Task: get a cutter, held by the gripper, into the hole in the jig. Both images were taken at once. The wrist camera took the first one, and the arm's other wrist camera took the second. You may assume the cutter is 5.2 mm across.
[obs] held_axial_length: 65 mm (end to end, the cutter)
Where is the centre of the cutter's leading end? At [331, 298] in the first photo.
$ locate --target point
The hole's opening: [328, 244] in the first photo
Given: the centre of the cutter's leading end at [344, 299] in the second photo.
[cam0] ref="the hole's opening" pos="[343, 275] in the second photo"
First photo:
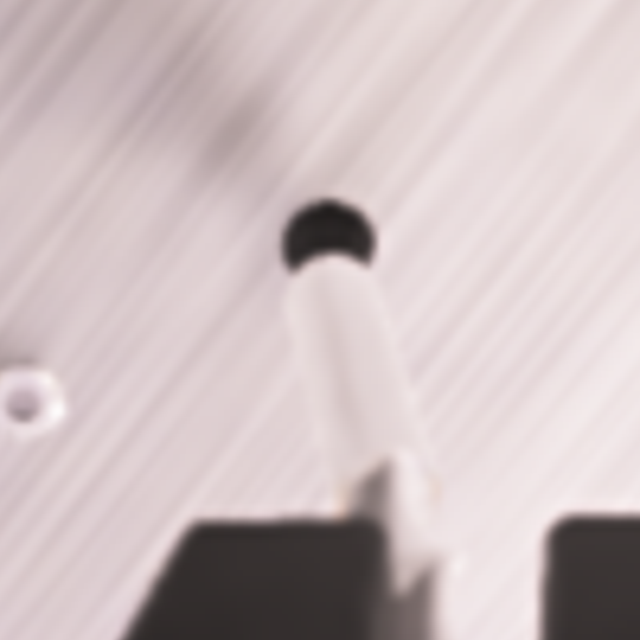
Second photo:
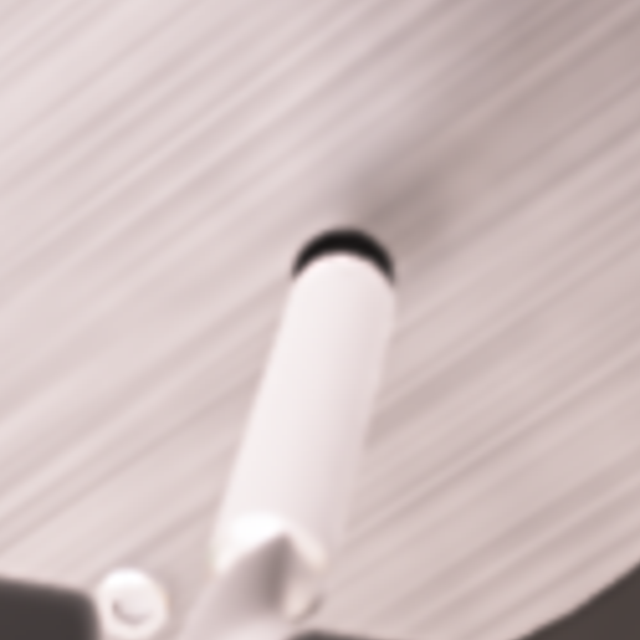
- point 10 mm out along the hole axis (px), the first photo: [336, 306]
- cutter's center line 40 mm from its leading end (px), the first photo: [416, 601]
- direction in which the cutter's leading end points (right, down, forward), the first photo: [-0.17, -0.34, 0.92]
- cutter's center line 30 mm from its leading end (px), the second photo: [263, 590]
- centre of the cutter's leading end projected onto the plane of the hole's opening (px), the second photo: [350, 256]
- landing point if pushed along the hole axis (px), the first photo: [327, 264]
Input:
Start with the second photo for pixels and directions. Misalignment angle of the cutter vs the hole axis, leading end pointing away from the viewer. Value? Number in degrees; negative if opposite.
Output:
0
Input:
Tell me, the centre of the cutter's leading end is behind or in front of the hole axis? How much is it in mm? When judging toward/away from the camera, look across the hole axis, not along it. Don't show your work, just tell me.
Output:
in front, 1 mm
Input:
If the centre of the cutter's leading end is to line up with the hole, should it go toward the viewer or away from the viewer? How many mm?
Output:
away, 1 mm
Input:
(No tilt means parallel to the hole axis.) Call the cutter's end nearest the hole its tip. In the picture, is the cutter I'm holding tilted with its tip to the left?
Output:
No
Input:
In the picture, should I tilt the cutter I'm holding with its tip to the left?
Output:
Yes
